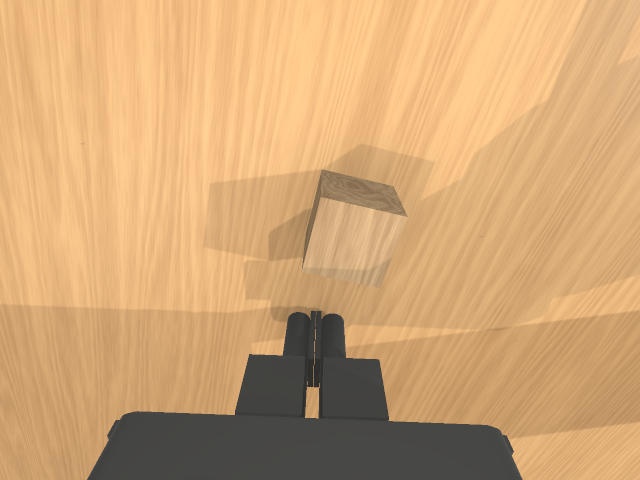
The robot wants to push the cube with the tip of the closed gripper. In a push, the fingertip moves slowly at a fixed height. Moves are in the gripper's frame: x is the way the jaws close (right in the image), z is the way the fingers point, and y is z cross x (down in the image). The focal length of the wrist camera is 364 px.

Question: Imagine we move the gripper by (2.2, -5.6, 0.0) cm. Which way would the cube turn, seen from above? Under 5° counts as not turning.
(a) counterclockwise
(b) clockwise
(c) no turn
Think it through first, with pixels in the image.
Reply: The push goes from (315, 324) to (377, 216).
In the image, it goes mostly up.
The center of mass is at (350, 226). Projected to the push's height, it's at (348, 215).
The push's line passes right of the center of mass.
Pushing up, right of the center of mass, turns it counterclockwise.
Answer: a
